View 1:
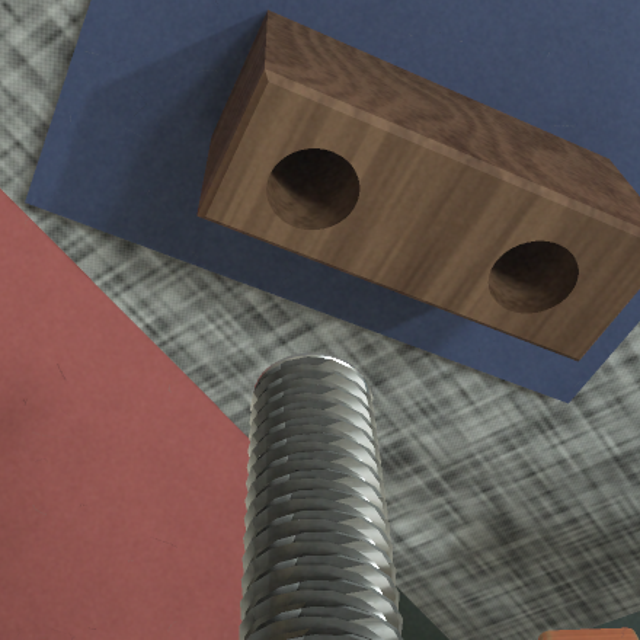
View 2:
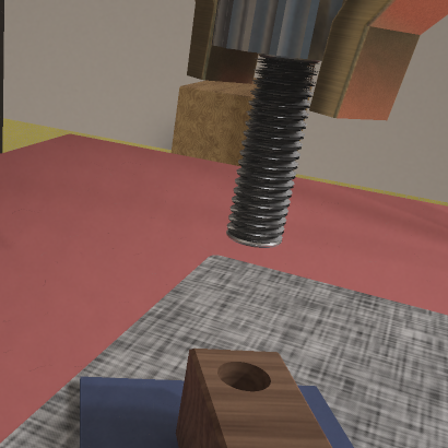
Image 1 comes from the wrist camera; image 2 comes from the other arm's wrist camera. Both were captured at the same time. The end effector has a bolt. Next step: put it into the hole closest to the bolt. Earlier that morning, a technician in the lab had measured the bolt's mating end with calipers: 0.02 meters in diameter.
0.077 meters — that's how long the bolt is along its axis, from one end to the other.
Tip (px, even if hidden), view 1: x=311, y=395
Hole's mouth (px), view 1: x=313, y=190
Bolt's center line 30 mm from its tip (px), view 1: x=317, y=557
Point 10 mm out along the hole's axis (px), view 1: x=314, y=213
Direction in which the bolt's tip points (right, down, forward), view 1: [0.04, -0.50, 0.87]
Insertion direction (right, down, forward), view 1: [0.03, -0.50, 0.87]
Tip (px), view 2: x=253, y=238
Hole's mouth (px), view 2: x=244, y=375
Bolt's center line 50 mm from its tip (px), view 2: x=282, y=88
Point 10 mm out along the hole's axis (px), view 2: x=248, y=354
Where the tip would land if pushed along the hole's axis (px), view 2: x=226, y=376
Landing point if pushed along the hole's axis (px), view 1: x=303, y=218
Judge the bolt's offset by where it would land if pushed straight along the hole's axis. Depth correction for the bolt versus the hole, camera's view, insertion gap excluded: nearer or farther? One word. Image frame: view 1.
nearer
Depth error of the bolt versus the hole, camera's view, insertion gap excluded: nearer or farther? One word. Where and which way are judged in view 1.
farther
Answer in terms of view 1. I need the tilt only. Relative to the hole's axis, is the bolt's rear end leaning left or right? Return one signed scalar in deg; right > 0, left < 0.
0
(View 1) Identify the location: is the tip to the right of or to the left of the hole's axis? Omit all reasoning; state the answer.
Left
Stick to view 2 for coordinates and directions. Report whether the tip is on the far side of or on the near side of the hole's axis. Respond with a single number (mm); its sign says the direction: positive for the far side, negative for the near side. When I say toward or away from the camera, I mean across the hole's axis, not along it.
-3.5
